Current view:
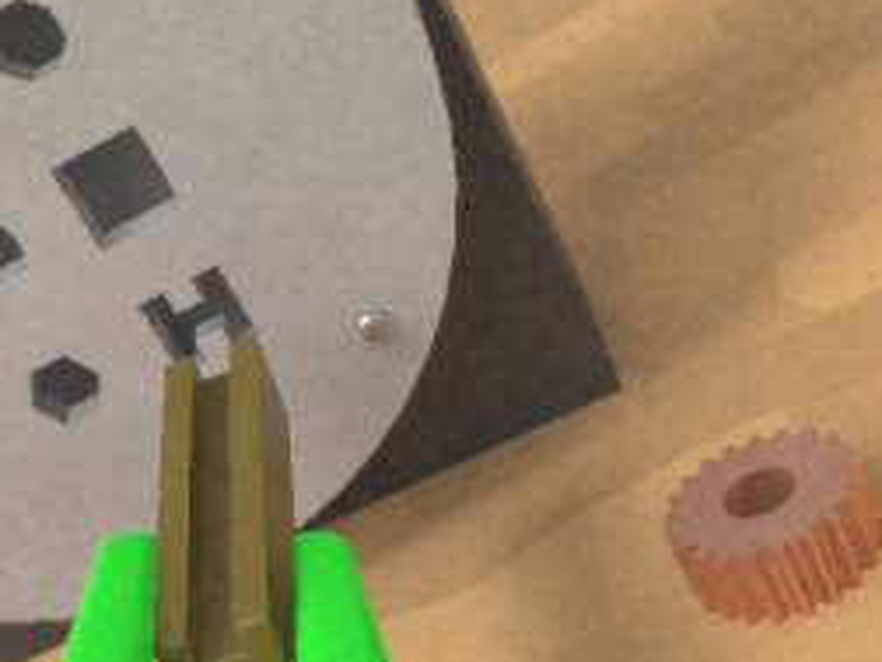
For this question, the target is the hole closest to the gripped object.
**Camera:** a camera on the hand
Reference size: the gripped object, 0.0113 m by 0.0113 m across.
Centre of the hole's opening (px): [200, 322]
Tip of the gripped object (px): [227, 387]
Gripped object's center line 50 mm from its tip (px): [229, 645]
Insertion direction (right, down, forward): [0.00, -0.59, 0.81]
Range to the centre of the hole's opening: 22.0 cm
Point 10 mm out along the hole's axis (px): [198, 358]
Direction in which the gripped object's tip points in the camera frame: [-0.02, -0.60, 0.80]
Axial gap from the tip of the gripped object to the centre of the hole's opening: 21.2 mm
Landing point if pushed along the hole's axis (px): [229, 309]

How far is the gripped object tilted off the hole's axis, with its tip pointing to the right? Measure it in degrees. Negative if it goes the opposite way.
-1

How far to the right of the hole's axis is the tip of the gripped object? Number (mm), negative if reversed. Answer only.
3.7

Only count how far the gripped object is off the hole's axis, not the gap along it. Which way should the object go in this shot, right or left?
It should go left.

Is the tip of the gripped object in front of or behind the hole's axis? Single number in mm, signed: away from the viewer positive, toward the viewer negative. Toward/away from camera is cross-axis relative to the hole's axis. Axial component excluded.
-2.1

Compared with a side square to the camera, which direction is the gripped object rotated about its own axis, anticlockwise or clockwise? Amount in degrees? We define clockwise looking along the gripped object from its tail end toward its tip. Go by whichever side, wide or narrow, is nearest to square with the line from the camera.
Anticlockwise, 20 degrees

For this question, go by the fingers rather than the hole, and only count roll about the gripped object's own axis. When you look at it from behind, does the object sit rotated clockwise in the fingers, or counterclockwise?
counterclockwise
